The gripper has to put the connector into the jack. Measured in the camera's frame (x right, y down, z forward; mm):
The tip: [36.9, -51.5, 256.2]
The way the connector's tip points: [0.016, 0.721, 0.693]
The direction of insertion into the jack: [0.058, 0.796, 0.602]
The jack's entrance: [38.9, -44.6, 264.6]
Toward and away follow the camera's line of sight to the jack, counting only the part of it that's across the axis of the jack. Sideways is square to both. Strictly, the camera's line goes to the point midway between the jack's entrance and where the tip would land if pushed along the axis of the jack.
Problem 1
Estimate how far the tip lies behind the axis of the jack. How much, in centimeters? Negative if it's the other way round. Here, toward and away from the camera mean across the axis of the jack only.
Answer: -0.3

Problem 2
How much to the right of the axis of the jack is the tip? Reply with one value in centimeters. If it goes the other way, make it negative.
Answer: -0.1

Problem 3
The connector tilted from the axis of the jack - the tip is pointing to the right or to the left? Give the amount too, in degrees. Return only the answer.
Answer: 3° left

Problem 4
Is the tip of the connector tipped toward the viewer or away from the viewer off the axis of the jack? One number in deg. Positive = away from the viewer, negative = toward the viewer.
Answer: 6
